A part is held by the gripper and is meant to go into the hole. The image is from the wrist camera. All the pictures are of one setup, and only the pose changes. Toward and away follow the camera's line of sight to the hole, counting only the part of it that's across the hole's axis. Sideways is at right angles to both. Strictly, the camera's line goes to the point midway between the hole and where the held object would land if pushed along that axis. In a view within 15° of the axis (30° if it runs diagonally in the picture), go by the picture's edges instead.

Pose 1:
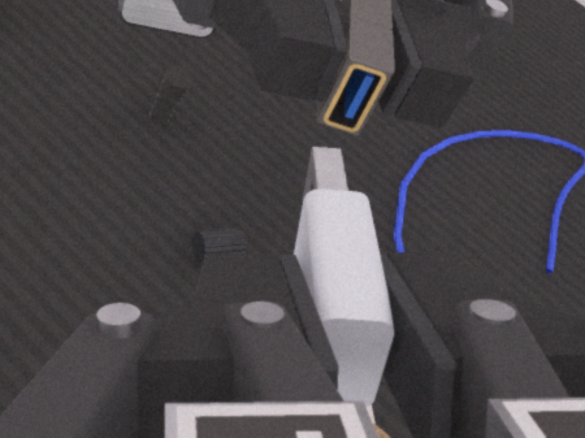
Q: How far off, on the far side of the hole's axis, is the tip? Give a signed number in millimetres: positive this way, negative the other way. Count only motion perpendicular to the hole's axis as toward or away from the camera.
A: 1.8
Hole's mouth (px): [354, 98]
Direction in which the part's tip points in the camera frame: [0.05, -0.54, 0.84]

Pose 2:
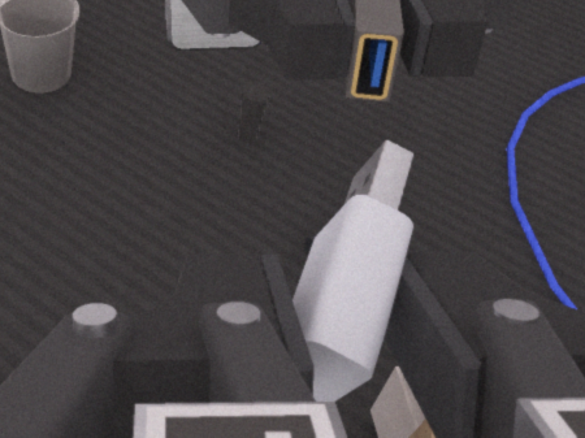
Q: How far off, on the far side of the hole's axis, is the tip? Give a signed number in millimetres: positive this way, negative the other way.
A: -1.5
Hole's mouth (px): [373, 67]
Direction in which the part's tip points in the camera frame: [0.39, -0.67, 0.63]

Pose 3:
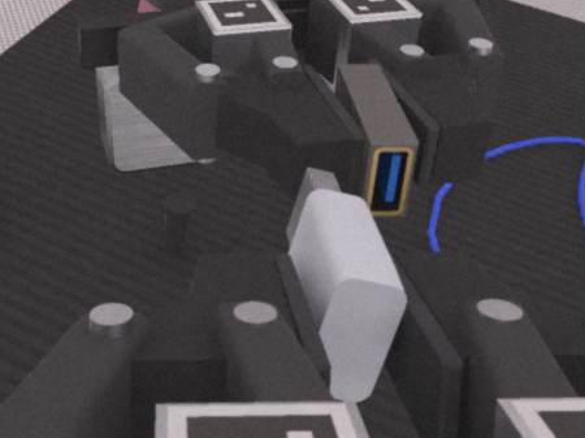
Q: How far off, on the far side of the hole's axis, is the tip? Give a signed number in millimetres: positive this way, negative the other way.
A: -6.1
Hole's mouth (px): [388, 182]
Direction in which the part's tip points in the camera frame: [-0.01, -0.31, 0.95]

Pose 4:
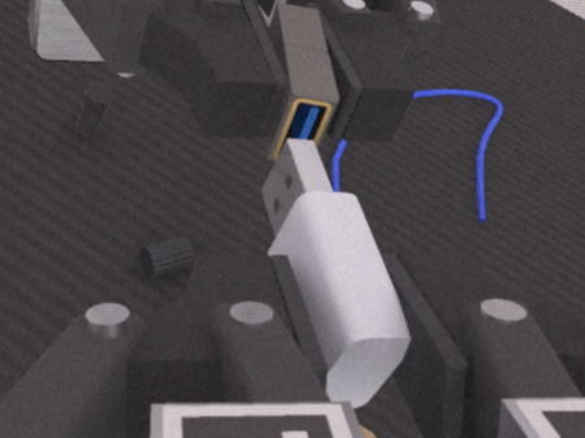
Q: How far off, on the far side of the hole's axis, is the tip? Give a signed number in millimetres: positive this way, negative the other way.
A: -4.0
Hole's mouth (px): [302, 132]
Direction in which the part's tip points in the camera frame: [-0.16, -0.64, 0.75]

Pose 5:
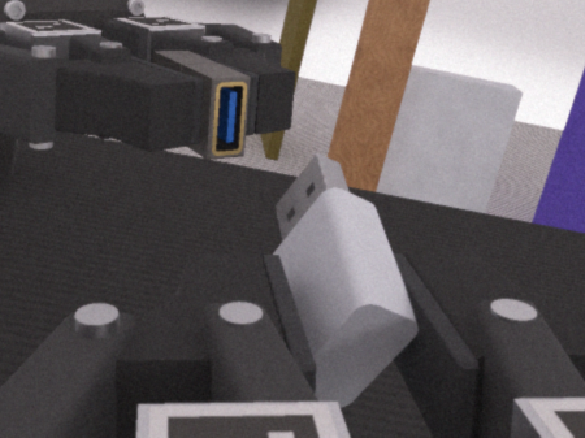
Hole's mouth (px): [229, 118]
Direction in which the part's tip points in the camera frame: [-0.03, -0.46, 0.89]

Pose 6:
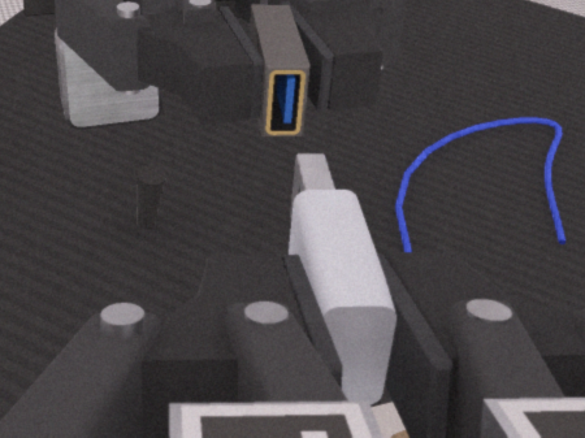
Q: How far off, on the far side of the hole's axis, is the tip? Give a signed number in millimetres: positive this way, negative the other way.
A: 0.0
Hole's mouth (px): [285, 103]
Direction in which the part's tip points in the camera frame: [-0.03, -0.46, 0.89]

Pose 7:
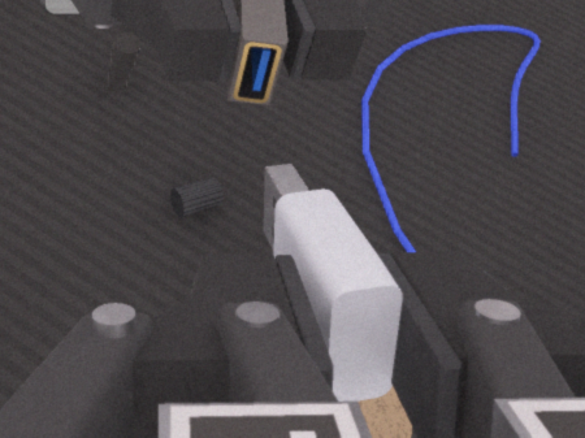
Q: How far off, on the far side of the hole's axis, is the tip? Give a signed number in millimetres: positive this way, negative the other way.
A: 4.4
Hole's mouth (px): [256, 73]
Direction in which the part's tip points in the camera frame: [-0.20, -0.36, 0.91]
